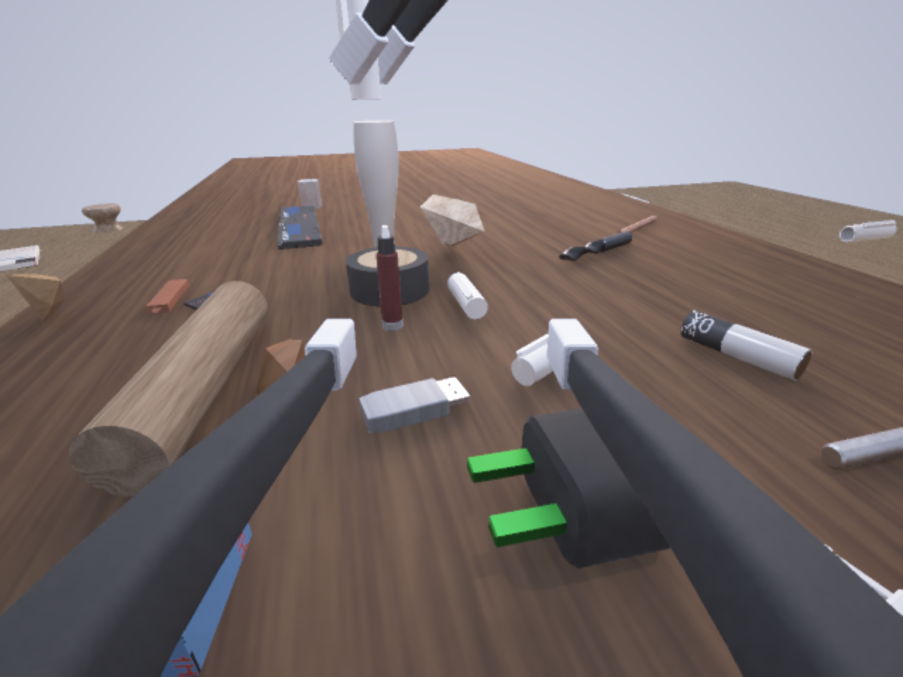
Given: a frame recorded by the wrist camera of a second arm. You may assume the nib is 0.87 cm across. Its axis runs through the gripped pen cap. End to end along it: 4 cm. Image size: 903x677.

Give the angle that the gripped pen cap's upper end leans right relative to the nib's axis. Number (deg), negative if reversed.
0
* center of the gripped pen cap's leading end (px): (366, 99)
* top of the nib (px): (384, 226)
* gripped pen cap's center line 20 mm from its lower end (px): (361, 44)
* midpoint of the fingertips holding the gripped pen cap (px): (359, 72)
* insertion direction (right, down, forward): [0.02, 0.89, 0.46]
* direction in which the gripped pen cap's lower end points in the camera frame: [0.02, 0.89, 0.46]
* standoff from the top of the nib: 54.1 mm
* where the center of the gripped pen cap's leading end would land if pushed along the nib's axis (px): (377, 226)
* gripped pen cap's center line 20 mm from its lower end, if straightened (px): (361, 44)
